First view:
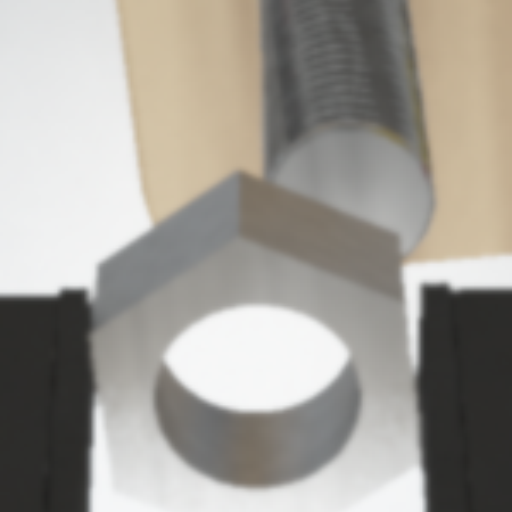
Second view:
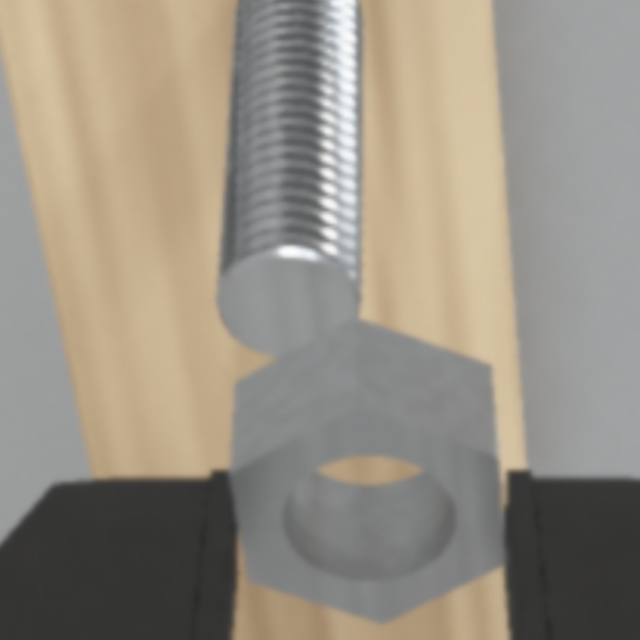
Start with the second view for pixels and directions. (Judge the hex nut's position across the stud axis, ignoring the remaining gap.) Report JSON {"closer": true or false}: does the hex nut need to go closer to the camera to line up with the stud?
{"closer": false}
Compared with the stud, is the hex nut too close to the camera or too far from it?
Too close
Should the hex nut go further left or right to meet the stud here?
left
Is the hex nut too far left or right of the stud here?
right
